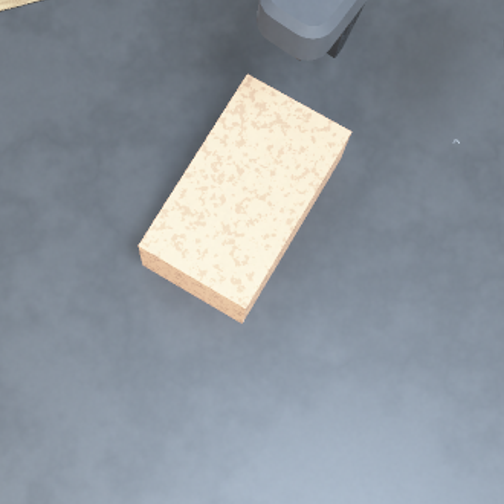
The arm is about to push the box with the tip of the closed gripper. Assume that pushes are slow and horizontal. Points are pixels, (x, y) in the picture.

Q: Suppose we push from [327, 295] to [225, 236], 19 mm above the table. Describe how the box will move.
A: It slides, and turns clockwise by about 25° (seen from above).
